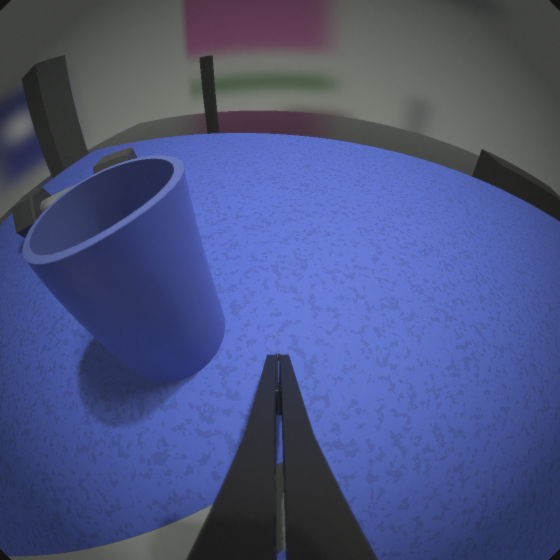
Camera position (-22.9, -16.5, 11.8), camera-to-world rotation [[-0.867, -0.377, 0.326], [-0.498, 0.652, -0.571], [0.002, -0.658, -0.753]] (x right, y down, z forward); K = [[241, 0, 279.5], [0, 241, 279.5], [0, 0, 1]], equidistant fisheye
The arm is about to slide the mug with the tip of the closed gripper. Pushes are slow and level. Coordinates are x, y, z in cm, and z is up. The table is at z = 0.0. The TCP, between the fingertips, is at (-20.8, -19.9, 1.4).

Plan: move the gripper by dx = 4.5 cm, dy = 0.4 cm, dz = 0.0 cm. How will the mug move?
It slides along with almost no turn.
